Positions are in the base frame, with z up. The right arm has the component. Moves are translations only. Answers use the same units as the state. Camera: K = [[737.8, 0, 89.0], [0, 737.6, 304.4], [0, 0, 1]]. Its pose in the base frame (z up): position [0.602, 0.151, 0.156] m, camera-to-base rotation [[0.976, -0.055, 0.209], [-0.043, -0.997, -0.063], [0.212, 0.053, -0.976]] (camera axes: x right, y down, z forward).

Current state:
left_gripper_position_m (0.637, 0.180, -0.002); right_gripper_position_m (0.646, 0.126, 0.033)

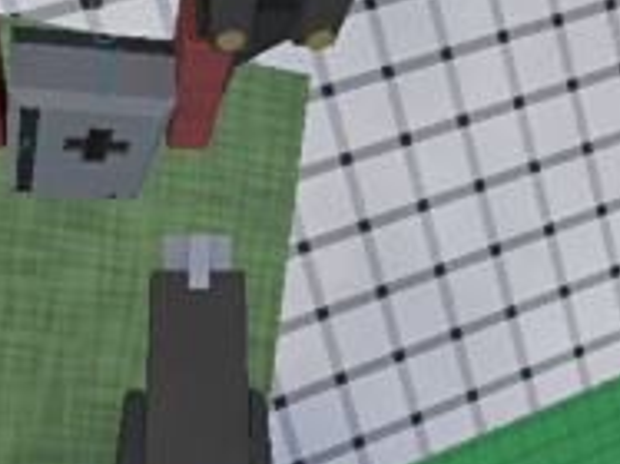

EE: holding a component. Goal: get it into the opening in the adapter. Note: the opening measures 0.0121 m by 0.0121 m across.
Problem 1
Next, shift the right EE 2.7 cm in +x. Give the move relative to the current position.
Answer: (0.027, 0.000, 0.000)
